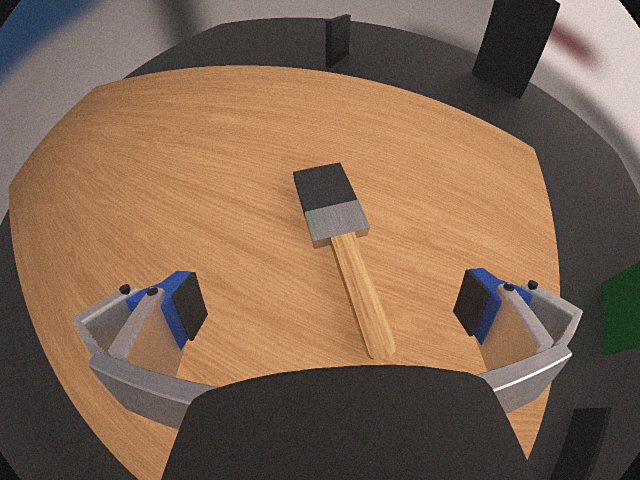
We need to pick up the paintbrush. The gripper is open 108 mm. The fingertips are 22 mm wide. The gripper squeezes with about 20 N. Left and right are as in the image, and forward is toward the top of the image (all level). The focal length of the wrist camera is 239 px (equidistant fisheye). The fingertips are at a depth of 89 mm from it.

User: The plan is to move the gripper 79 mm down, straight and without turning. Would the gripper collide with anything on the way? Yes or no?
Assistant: Yes

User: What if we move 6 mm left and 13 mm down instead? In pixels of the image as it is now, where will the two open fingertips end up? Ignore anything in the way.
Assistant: (204, 300) and (435, 299)

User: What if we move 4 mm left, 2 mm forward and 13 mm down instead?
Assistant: (207, 297) and (438, 296)

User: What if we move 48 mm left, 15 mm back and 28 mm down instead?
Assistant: (153, 324) and (344, 340)

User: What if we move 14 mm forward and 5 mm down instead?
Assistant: (212, 266) and (448, 264)

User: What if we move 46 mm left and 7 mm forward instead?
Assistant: (131, 272) and (352, 280)

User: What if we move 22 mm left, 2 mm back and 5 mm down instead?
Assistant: (167, 296) and (409, 301)

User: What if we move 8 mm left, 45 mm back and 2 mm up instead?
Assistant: (174, 397) and (454, 401)

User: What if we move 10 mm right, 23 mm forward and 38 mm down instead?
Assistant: (253, 274) and (435, 271)
